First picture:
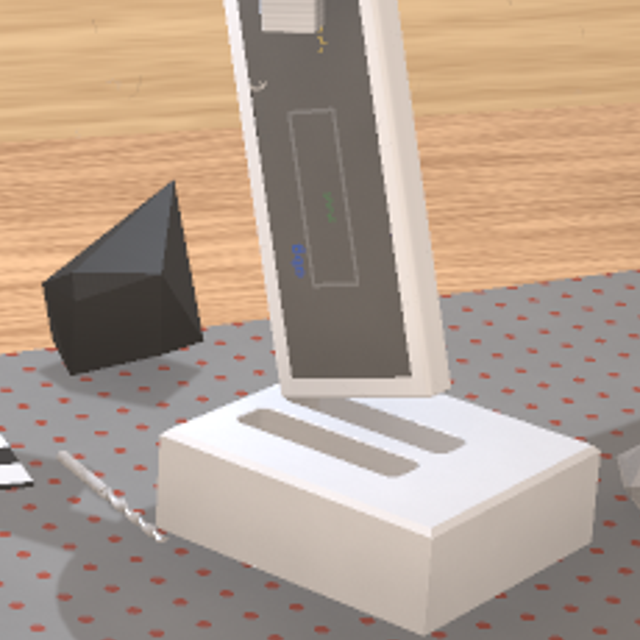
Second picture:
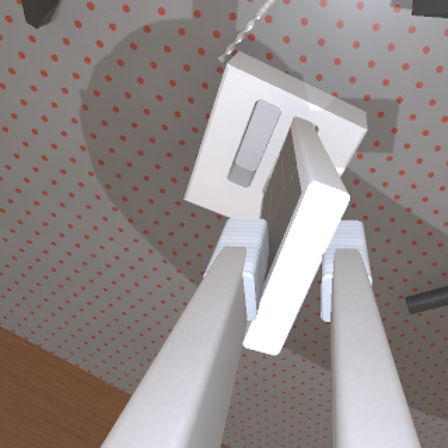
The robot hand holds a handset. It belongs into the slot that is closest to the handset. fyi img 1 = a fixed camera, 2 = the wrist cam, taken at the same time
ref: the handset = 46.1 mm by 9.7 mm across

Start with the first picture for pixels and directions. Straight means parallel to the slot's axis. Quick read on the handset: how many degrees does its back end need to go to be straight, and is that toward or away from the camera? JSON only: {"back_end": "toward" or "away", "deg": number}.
{"back_end": "toward", "deg": 11.0}
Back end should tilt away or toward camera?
toward
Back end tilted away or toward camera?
away
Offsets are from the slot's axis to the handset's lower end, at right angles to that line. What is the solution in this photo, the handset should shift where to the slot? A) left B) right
B
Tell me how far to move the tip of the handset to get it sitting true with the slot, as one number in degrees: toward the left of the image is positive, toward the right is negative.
12.2°
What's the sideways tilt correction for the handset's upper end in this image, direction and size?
Right, 12.2°
